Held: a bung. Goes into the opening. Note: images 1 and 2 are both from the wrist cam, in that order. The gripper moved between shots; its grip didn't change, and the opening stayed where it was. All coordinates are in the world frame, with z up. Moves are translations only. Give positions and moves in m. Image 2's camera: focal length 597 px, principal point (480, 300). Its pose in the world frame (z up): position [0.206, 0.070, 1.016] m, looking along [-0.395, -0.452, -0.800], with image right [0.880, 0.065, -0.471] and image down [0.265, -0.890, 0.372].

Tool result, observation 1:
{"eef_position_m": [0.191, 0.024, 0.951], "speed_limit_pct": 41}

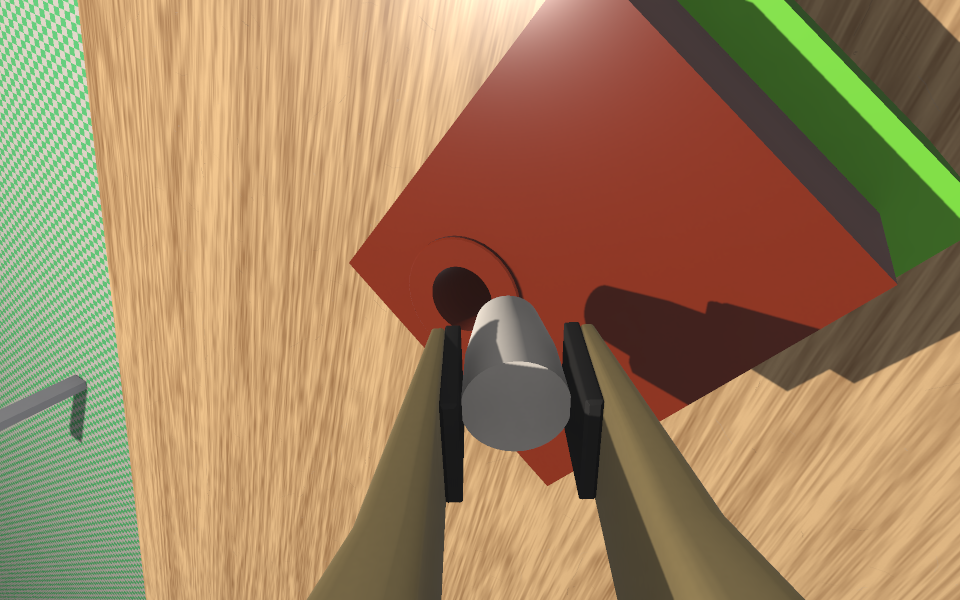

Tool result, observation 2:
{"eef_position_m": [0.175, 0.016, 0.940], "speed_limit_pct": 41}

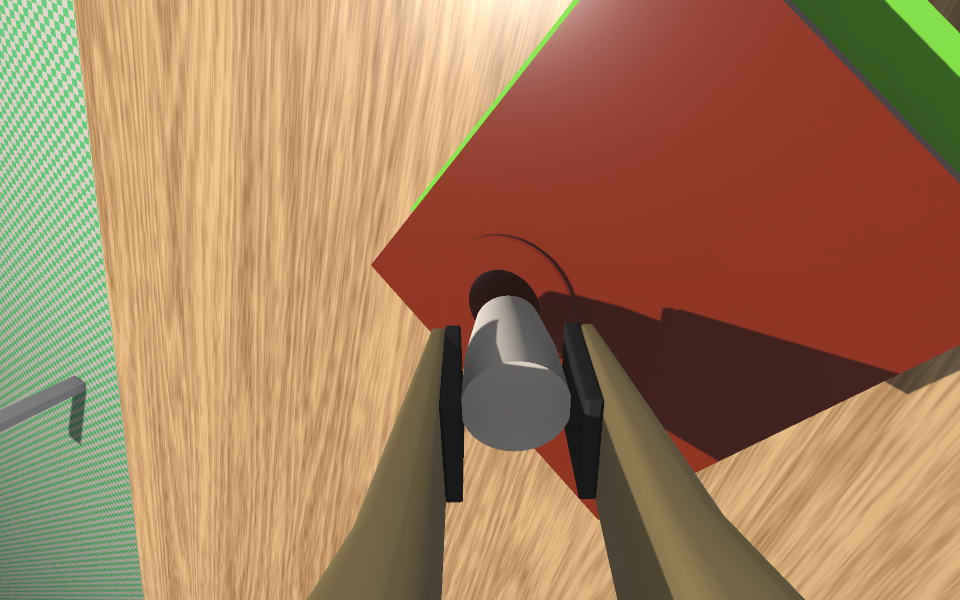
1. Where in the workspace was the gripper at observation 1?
[0.191, 0.024, 0.951]

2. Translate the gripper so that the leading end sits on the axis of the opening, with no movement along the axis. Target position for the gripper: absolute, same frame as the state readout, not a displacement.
[0.170, 0.014, 0.940]
